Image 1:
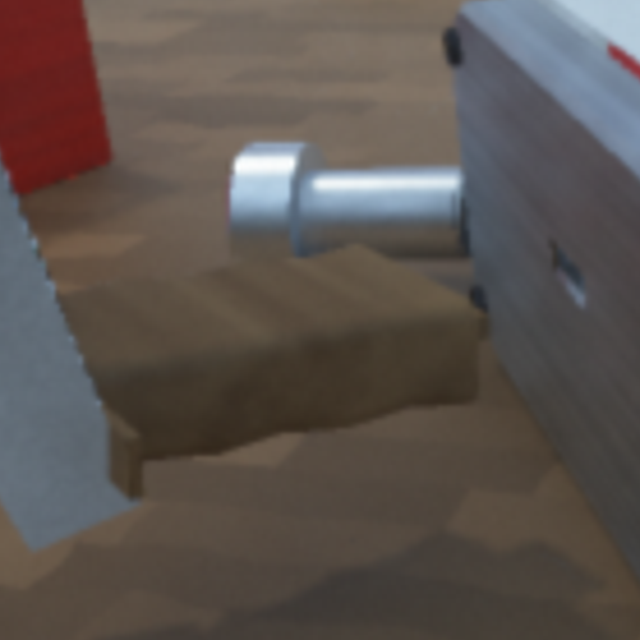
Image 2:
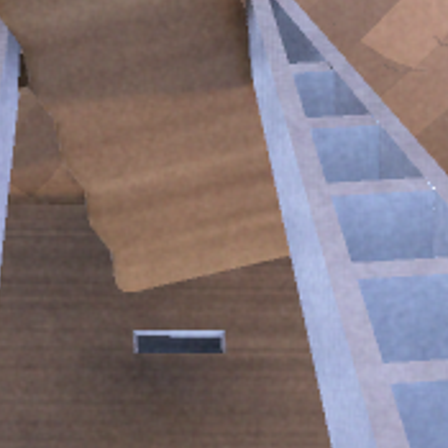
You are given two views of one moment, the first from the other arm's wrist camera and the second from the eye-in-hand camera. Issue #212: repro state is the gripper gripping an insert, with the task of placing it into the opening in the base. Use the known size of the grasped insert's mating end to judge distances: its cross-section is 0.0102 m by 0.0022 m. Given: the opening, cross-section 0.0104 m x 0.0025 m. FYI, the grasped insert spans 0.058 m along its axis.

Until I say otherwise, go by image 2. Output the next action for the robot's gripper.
Tilt the insert's rear end 17 degrees right and 10 degrees farther from the camera, pivoting on its tip. Shift the insert 3.5 mm left and 4.3 mm closer to the camera. Then guide it straight in.

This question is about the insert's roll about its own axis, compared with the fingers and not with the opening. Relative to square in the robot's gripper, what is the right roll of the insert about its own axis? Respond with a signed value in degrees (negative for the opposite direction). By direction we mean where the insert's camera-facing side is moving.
3

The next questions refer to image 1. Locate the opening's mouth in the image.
[567, 273]

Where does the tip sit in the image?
[462, 312]

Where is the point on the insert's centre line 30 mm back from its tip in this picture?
[151, 365]

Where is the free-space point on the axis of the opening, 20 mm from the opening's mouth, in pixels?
[349, 310]

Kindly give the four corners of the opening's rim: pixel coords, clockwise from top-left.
[552, 242], [582, 279], [584, 305], [554, 267]

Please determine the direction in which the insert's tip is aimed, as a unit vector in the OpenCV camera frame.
[0.83, -0.19, 0.52]

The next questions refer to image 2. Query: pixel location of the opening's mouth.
[179, 341]

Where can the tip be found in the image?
[217, 264]

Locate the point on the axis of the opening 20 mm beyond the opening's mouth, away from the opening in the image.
[192, 222]

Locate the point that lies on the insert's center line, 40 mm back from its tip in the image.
[137, 42]

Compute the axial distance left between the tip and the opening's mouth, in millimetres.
9.3 mm

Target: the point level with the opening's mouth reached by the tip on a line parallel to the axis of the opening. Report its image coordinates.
[211, 317]

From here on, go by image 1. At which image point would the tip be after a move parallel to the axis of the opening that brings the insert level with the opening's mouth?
[558, 295]

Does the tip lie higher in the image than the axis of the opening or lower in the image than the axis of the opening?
Lower

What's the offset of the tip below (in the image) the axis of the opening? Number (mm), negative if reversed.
1.8
